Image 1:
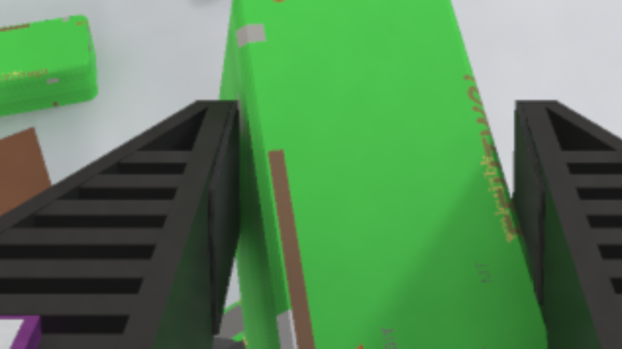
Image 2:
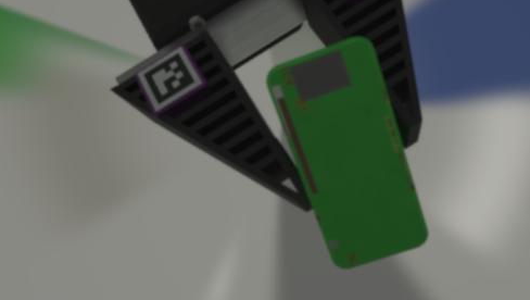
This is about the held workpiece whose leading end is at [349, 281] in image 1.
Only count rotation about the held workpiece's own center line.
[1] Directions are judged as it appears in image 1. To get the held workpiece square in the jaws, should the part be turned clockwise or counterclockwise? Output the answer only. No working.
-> Clockwise

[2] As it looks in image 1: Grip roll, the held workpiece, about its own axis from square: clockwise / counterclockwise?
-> Counterclockwise
